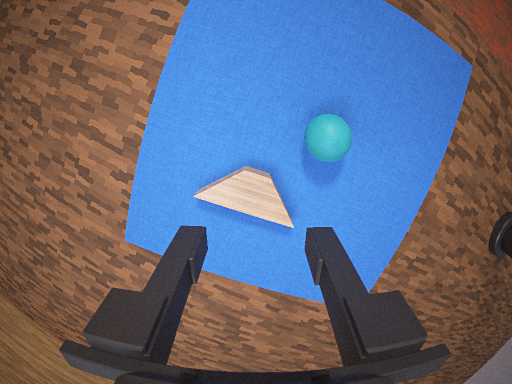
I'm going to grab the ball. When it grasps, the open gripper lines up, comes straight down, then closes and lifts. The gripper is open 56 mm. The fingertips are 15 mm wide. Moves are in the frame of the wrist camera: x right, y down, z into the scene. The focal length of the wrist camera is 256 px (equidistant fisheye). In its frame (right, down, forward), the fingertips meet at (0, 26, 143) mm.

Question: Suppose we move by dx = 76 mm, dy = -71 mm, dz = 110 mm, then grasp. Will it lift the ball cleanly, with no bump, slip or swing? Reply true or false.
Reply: true

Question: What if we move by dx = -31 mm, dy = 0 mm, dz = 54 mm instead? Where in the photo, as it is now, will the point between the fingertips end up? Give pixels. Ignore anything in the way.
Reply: (216, 225)

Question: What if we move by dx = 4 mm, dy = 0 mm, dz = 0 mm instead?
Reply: (262, 238)

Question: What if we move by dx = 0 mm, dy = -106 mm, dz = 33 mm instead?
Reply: (256, 83)

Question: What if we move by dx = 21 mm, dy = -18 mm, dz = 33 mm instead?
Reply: (287, 204)

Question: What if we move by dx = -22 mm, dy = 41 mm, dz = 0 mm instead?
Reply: (219, 304)

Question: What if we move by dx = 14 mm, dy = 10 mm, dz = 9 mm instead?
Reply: (280, 251)

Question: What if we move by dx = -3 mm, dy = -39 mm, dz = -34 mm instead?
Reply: (249, 163)

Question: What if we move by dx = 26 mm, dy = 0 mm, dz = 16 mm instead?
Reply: (297, 233)
